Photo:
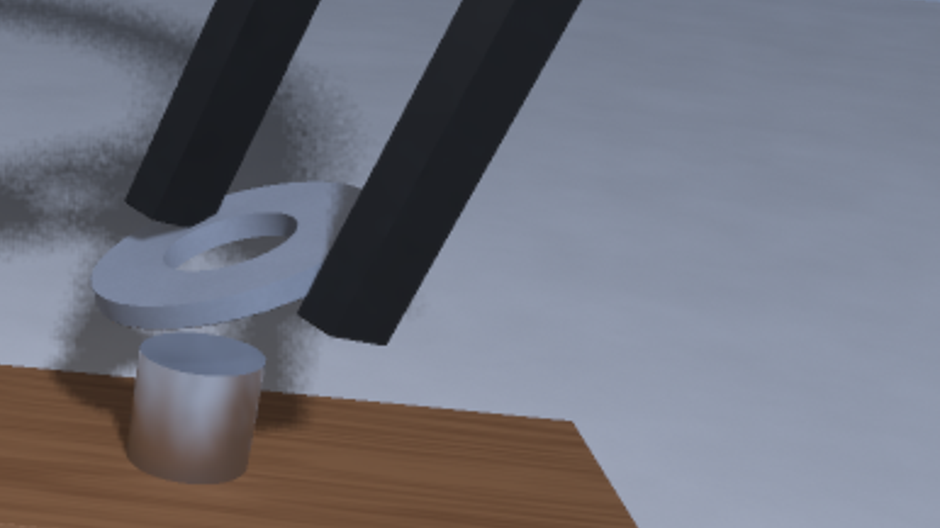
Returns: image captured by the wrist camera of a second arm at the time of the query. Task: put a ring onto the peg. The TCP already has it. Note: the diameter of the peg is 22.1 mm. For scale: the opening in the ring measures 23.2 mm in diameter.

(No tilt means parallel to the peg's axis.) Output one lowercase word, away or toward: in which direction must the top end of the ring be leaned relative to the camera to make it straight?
away
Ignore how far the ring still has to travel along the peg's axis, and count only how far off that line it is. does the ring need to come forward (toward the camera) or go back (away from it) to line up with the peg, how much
forward, 3 mm
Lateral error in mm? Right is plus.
3 mm
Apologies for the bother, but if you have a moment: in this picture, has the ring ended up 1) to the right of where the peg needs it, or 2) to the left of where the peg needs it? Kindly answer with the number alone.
1
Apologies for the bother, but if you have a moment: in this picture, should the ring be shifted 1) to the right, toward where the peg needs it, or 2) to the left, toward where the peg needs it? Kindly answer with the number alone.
2
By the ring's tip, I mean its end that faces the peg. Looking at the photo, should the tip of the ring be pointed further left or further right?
It should be pointed further left.
